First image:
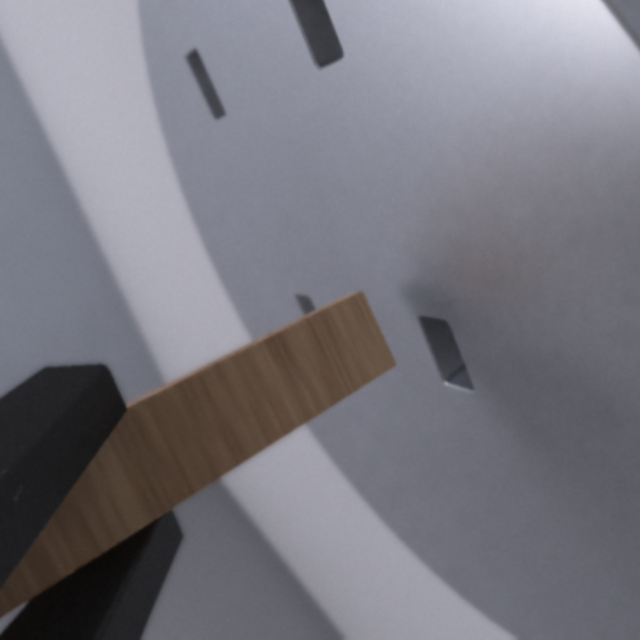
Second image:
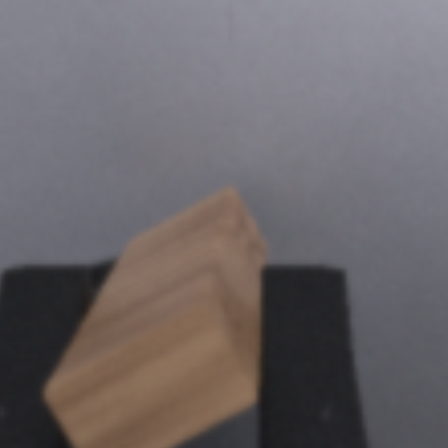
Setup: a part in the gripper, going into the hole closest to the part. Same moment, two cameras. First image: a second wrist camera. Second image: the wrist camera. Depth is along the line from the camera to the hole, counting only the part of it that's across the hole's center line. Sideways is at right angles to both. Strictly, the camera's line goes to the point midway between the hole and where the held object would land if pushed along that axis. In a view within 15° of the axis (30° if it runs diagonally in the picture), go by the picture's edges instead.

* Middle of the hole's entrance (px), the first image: (445, 354)
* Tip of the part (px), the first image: (369, 330)
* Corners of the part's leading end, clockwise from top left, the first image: (342, 296), (362, 290), (397, 365), (375, 366)
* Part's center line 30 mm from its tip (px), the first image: (117, 472)
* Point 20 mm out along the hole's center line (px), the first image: (324, 446)
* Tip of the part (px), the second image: (197, 245)
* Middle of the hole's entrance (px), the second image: (140, 292)
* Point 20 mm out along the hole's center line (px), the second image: (105, 343)
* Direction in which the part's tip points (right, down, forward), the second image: [0.00, -0.25, 0.97]
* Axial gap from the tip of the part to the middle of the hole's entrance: 7 mm
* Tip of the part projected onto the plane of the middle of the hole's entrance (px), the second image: (206, 230)
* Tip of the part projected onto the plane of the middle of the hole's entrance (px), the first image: (410, 303)
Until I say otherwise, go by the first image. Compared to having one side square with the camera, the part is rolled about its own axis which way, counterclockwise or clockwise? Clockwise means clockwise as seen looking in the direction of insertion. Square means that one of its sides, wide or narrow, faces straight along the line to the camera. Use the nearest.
Clockwise
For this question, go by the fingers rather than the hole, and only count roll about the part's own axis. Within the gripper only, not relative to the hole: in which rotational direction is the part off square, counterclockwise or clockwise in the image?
Counterclockwise
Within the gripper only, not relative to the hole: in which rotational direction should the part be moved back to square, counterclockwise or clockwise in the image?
Clockwise
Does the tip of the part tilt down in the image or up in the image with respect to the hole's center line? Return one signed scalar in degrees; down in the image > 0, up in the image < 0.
3
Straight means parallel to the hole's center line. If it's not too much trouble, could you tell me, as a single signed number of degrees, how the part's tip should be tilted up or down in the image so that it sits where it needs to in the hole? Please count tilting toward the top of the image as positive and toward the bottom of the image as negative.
+3°
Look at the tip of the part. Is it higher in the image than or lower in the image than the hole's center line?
Higher
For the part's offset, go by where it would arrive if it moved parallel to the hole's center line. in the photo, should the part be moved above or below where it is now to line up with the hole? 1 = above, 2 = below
2
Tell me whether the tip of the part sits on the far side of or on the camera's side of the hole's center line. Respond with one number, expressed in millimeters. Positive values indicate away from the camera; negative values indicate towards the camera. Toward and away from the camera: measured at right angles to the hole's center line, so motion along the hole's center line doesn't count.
0
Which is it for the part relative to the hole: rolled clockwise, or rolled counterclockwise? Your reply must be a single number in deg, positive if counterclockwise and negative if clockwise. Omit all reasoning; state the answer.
12
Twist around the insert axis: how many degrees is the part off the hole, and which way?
12°, counterclockwise
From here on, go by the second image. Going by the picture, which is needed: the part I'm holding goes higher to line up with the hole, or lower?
lower
